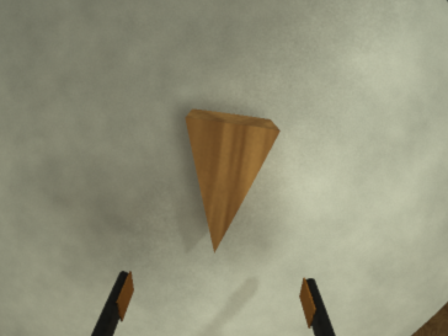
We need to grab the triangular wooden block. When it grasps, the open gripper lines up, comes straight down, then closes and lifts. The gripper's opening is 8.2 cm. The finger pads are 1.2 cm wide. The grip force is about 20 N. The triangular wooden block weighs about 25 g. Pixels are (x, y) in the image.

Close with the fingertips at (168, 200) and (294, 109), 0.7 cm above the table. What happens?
It's held firmly, and lifts cleanly.
